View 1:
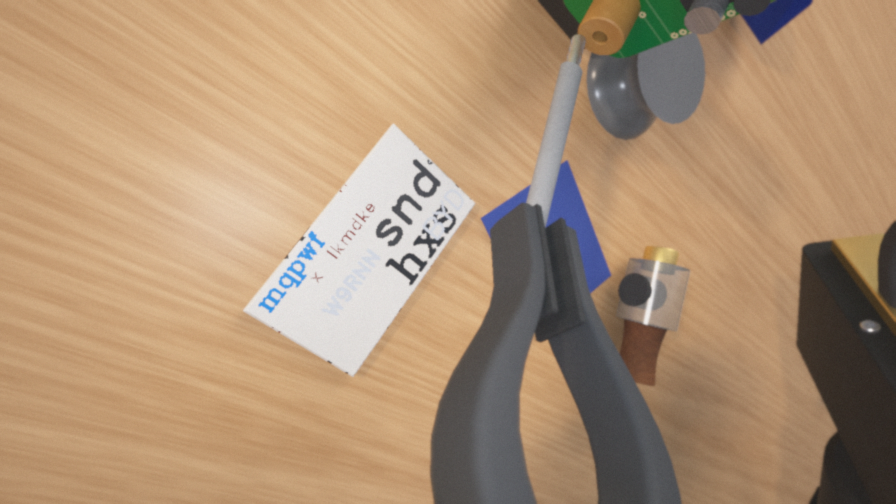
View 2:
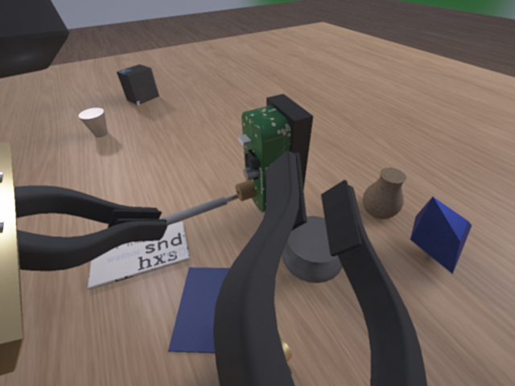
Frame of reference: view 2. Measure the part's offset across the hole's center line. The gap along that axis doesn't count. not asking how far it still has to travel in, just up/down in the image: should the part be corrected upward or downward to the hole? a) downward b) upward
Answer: b

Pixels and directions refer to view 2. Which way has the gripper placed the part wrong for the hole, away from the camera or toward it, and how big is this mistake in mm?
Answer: Away from the camera, 5.5 mm.

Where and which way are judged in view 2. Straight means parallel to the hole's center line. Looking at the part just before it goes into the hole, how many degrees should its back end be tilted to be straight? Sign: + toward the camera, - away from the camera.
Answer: -13°
